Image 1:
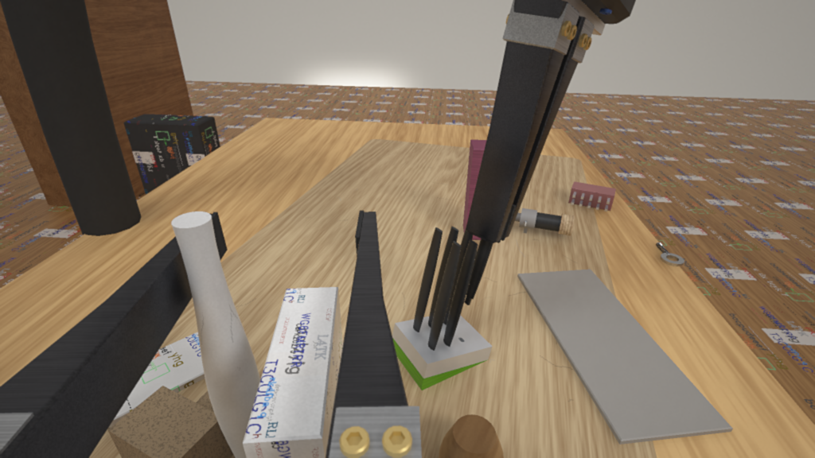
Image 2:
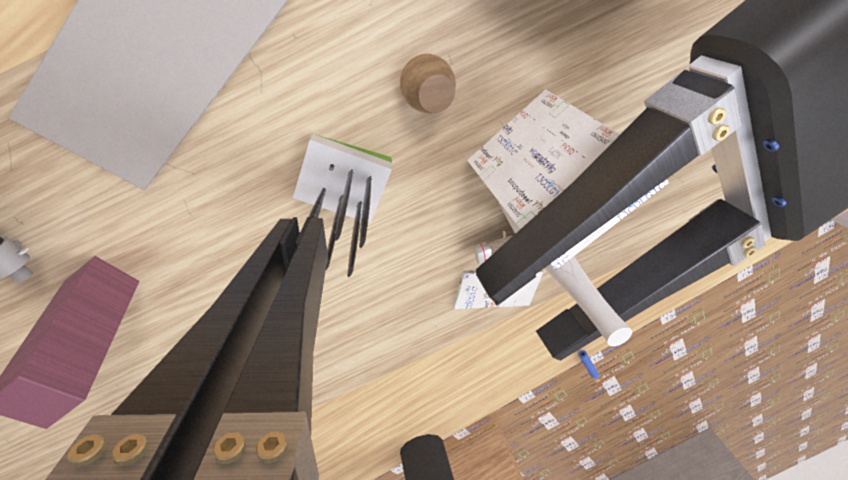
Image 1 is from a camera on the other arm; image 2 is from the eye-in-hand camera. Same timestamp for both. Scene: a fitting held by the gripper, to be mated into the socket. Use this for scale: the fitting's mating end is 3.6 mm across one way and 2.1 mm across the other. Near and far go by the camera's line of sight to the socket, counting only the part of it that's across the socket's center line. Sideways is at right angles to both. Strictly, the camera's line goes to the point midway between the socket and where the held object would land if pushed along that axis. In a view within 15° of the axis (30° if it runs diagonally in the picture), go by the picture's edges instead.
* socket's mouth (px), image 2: (331, 167)
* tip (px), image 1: (467, 303)
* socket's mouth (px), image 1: (461, 339)
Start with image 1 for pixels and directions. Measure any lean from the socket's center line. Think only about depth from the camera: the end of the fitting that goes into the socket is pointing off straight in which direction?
Toward the camera
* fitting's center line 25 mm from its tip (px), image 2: (313, 213)
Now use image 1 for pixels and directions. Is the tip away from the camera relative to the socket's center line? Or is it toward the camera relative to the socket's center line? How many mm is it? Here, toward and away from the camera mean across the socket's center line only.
away, 3 mm
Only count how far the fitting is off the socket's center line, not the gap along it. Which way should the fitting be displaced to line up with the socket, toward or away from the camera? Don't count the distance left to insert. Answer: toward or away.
toward
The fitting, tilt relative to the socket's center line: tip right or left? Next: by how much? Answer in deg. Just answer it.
left, 2°
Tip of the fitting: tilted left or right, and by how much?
Left by 2°
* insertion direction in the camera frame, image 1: [-0.18, 0.90, 0.39]
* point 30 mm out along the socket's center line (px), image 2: (324, 191)
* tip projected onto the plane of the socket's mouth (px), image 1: (458, 335)
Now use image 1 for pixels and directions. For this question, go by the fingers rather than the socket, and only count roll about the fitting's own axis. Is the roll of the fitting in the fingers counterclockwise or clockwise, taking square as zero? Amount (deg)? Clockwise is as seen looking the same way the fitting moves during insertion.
Hard to tell from this view: somewhere between 33° clockwise and 4° counterclockwise. I'd look again from closer, or from another side.
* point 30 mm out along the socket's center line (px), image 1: (473, 296)
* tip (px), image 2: (323, 190)
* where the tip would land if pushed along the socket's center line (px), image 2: (329, 173)
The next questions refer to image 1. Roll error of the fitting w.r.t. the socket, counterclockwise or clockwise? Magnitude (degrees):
Hard to tell from this view: probably between 25° clockwise and 11° counterclockwise. A closer look or another angle would help.
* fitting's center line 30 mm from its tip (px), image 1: (481, 256)
